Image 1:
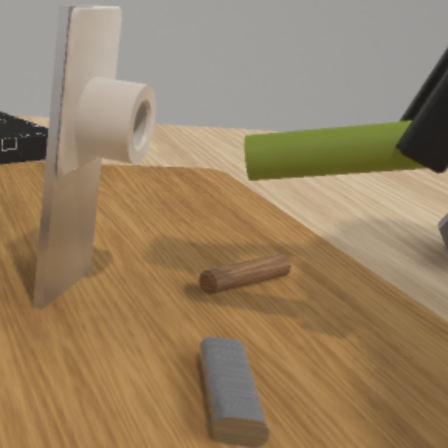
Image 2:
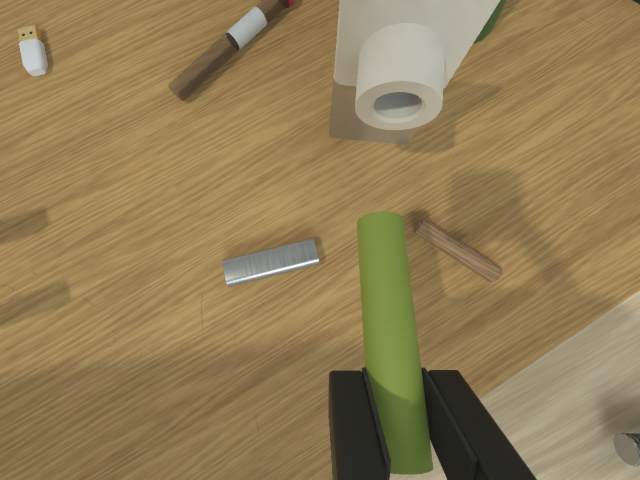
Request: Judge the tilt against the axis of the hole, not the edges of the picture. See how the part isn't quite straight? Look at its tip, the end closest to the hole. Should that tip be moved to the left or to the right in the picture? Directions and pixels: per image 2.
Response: Right
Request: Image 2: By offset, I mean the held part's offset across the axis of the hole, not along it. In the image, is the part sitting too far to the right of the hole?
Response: No
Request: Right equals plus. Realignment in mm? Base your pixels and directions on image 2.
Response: 4 mm
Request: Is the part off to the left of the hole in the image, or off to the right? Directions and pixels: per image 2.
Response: It's off to the left.
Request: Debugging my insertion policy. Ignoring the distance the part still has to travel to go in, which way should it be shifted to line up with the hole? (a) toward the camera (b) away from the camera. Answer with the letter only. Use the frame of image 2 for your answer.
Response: a
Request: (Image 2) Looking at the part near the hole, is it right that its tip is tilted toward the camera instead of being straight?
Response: No
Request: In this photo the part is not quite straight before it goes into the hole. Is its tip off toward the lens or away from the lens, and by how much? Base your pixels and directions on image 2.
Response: Away from the lens, 12.9°
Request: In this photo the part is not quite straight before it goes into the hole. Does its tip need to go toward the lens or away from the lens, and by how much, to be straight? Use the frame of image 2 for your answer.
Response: Toward the lens, 12.9°
